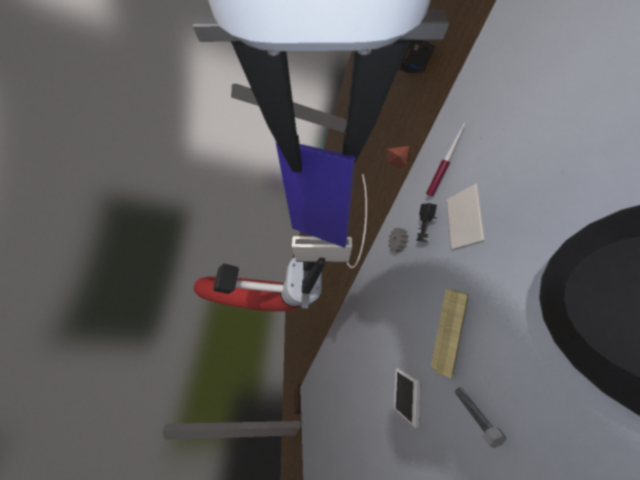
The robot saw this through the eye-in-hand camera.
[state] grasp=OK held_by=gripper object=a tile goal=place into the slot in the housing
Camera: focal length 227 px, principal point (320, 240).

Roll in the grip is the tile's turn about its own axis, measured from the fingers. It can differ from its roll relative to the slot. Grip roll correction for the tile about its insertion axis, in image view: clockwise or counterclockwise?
counterclockwise

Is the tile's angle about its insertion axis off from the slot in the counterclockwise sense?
No.

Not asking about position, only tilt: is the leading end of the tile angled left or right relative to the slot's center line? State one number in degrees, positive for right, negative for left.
+1

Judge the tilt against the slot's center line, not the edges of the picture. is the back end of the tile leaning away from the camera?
yes

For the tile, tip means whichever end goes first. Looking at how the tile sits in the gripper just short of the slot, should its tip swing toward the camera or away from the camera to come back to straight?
Its tip should swing 10° away from the camera.

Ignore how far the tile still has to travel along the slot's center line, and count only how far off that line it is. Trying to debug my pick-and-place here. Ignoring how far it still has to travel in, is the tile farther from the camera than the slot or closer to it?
Closer

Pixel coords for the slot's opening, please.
(322, 241)

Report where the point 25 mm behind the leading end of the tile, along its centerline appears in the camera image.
(317, 219)

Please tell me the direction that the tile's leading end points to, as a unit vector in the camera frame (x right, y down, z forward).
[0.03, 0.63, 0.77]

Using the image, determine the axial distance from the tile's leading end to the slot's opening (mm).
25.4

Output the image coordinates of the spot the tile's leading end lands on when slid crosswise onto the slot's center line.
(322, 230)

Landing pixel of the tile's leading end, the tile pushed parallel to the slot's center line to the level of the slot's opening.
(319, 247)

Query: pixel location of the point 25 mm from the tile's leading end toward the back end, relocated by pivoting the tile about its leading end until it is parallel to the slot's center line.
(318, 222)
